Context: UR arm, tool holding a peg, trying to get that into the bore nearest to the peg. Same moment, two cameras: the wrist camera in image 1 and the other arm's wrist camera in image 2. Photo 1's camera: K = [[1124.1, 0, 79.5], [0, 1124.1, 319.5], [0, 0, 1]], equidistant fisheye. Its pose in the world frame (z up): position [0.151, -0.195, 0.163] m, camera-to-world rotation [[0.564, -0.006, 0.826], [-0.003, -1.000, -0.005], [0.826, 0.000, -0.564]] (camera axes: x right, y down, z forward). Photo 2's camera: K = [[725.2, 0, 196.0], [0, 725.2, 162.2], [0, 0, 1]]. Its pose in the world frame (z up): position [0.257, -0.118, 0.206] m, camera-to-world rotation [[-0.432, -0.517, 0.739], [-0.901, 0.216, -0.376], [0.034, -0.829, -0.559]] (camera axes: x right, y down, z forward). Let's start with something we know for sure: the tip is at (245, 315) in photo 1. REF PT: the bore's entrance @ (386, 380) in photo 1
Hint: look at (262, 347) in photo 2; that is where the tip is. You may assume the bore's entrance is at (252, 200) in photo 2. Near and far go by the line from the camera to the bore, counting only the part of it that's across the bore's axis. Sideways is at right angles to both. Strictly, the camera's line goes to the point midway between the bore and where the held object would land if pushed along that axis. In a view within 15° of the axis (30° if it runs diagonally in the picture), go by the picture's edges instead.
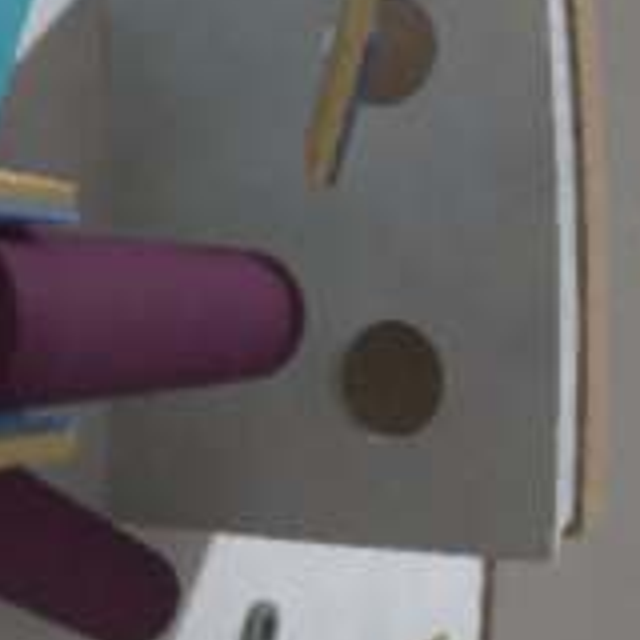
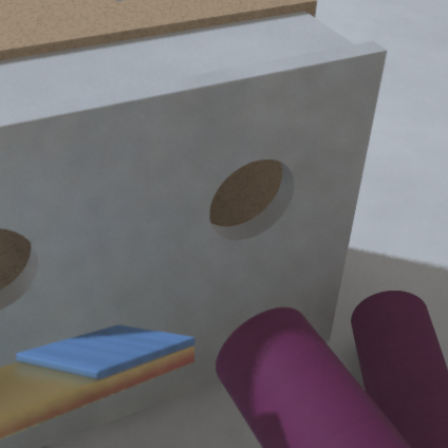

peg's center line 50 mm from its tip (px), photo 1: (120, 317)
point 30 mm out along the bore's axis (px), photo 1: (340, 388)
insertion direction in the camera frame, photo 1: [0.56, -0.01, 0.83]
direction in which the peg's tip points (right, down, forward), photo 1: [0.56, -0.01, 0.83]
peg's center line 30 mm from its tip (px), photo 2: (326, 437)
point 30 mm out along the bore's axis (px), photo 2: (308, 264)
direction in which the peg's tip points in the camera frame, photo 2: [-0.44, -0.51, 0.74]
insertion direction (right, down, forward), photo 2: [-0.43, -0.52, 0.74]
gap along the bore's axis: 35.4 mm
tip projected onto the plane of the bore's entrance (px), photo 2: (203, 264)
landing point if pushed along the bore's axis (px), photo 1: (309, 314)

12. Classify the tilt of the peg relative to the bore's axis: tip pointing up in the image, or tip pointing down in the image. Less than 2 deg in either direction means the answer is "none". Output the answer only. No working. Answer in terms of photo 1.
none

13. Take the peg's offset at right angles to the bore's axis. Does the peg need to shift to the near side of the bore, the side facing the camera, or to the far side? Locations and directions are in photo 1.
near

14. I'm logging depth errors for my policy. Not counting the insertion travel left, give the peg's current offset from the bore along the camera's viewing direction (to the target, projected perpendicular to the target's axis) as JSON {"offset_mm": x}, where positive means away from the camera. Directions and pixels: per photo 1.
{"offset_mm": 18.2}

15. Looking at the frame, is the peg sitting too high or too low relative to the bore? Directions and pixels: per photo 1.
Too high
